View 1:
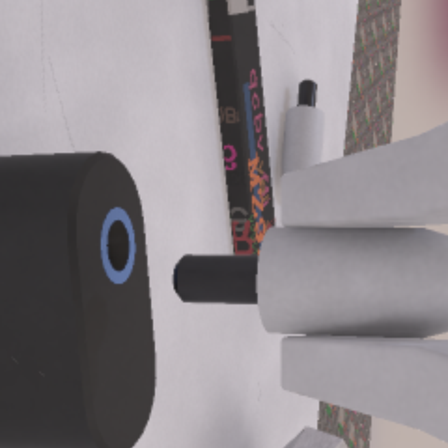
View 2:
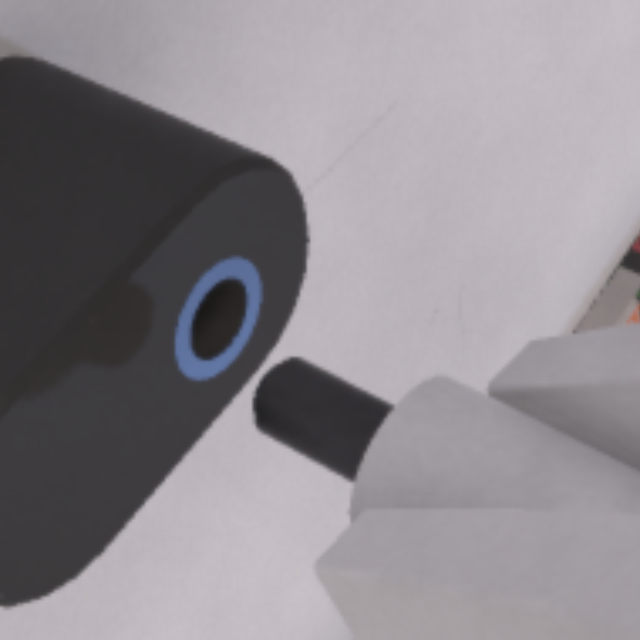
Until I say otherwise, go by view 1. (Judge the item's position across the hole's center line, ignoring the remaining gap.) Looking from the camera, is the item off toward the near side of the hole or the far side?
Near side

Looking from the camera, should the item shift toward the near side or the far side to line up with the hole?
Far side

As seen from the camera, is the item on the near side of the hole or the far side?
near

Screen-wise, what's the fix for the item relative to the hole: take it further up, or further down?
Take it further up on the screen.

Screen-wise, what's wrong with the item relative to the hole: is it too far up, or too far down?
It's too far down on the screen.
